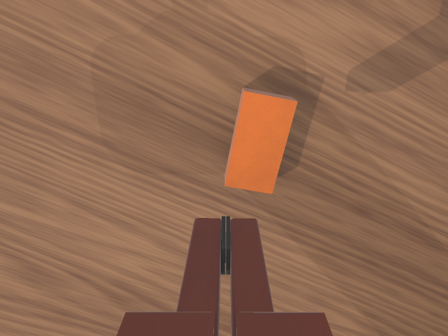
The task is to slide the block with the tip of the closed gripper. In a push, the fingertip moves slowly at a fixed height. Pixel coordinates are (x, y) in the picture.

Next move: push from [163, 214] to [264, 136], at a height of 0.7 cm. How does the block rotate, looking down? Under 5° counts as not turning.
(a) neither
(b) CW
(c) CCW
c
